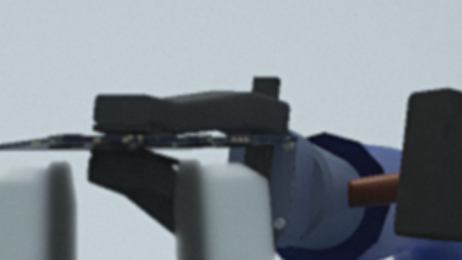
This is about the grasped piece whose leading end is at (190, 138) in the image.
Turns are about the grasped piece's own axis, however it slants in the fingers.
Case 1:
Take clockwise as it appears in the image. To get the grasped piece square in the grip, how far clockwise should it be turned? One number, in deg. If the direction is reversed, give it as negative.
8.6
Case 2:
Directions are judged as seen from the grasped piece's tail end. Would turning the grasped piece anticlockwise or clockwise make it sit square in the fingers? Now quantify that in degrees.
Anticlockwise, 8.6 degrees
